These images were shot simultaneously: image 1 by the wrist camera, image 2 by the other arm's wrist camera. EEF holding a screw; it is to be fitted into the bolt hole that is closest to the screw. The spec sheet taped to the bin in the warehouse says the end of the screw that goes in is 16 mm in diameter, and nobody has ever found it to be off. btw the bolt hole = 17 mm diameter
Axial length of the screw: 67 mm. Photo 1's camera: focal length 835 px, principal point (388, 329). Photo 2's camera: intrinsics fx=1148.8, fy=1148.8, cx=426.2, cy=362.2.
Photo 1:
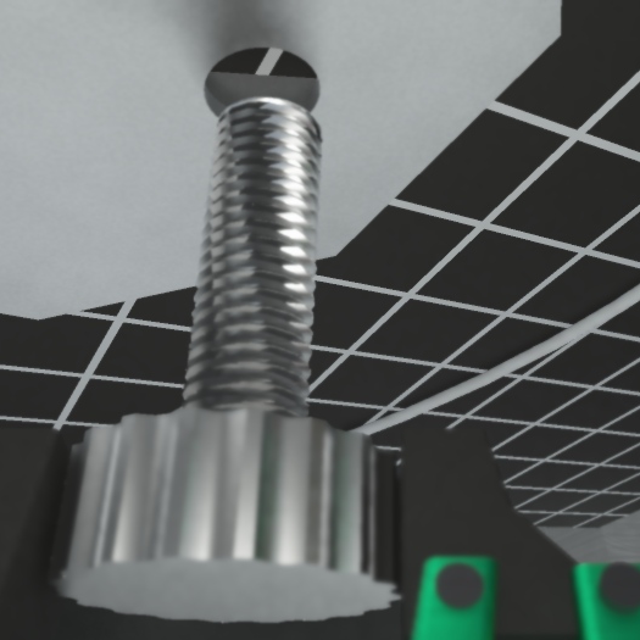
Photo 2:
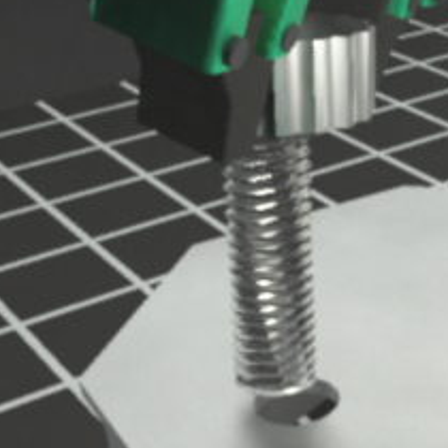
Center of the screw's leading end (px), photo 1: (269, 131)
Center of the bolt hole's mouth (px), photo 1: (262, 92)
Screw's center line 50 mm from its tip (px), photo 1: (242, 450)
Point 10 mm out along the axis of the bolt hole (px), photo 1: (267, 144)
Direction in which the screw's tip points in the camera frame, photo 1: [0.00, -0.88, 0.47]
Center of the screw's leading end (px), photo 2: (275, 380)
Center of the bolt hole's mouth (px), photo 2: (296, 400)
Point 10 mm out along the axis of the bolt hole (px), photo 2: (292, 356)
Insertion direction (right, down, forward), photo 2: [0.02, 0.85, 0.53]
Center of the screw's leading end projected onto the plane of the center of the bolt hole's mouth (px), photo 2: (277, 397)
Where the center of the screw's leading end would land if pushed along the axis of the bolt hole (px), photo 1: (267, 111)
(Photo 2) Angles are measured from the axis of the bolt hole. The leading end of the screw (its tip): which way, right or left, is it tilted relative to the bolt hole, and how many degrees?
Left, 4°
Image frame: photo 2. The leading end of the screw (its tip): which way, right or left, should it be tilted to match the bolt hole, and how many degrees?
Right, 4°
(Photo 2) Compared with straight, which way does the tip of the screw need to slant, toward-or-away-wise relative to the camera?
Away from the camera
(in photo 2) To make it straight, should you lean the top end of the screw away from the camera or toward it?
toward
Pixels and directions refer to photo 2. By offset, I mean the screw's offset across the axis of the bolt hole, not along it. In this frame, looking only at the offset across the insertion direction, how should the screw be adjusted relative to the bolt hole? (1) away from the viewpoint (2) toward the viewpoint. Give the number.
2
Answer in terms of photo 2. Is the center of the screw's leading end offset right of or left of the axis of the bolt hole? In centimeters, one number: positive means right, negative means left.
-0.4
